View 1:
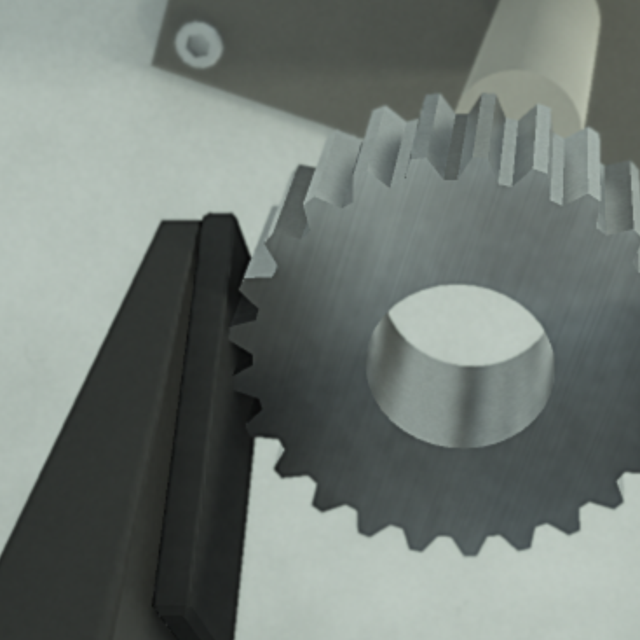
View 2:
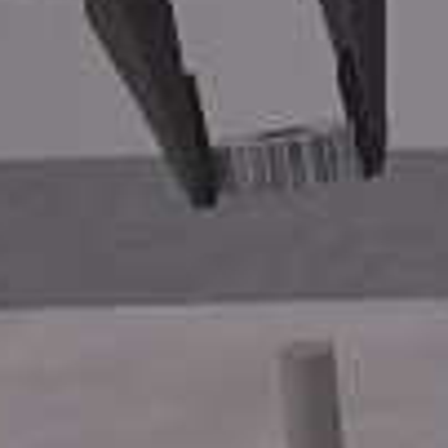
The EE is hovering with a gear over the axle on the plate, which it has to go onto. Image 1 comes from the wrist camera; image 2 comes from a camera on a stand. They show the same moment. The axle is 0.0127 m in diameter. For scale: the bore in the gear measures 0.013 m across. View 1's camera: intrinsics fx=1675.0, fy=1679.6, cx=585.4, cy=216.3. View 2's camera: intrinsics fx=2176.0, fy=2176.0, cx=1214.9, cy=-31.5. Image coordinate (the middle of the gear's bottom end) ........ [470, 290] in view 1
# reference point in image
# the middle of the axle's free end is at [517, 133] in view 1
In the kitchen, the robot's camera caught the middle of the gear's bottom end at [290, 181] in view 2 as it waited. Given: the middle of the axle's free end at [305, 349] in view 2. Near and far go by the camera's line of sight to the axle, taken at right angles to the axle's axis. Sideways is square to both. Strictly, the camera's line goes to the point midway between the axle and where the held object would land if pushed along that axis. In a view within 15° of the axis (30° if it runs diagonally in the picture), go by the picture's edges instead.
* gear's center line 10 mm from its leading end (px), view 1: [461, 360]
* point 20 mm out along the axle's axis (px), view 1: [497, 204]
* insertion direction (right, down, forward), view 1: [0.05, -0.35, 0.93]
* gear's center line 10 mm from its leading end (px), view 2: [283, 138]
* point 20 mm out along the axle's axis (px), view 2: [297, 266]
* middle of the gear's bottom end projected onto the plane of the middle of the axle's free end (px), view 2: [306, 349]
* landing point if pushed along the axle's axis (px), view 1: [516, 126]
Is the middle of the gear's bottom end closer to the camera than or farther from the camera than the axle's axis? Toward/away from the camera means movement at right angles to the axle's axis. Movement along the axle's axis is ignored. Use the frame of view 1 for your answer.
closer
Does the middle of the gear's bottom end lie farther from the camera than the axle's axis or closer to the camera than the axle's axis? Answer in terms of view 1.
closer
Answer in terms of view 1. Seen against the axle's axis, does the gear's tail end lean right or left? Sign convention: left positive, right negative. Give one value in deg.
-4
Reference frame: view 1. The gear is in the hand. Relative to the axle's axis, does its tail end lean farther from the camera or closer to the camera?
farther
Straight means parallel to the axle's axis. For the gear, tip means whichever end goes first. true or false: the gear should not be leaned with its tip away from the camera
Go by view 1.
false
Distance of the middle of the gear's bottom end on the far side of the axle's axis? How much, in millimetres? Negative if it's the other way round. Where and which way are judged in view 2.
-0.7
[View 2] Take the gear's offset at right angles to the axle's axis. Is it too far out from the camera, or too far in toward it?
Too far in toward the camera, 0.7 mm.
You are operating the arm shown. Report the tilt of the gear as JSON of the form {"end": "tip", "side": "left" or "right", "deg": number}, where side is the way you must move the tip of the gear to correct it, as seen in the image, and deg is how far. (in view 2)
{"end": "tip", "side": "left", "deg": 3}
